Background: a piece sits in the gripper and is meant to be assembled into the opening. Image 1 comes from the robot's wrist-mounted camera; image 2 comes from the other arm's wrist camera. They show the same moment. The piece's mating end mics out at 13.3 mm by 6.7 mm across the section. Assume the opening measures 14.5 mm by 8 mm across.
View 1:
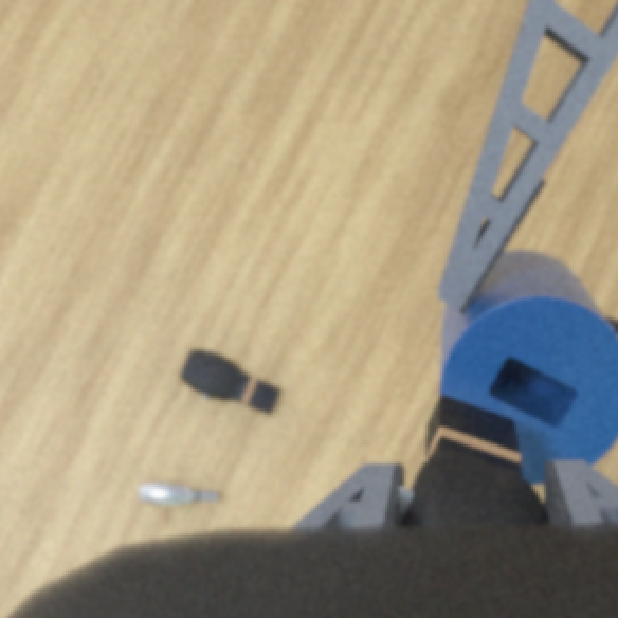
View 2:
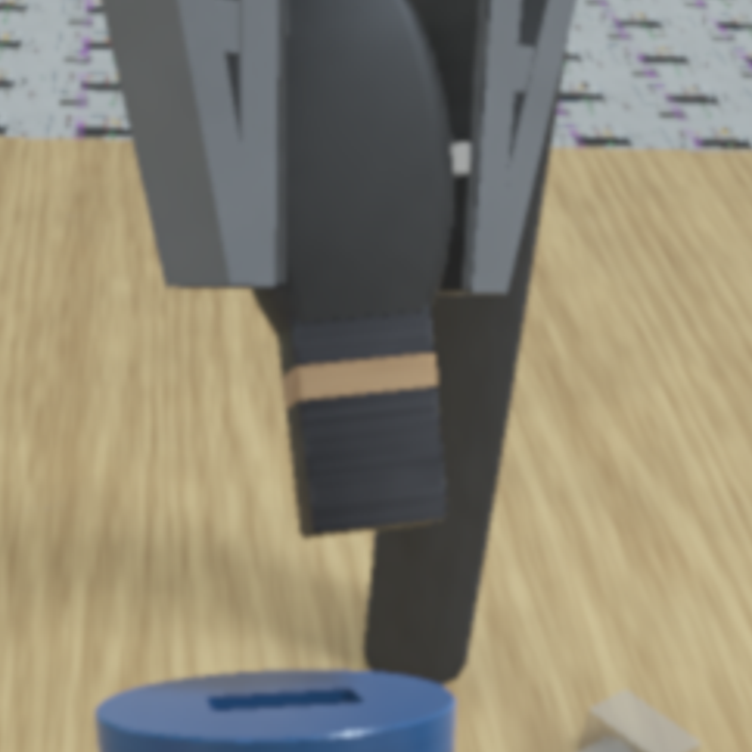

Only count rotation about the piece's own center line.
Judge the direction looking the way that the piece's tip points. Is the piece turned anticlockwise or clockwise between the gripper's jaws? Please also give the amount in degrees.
23° clockwise
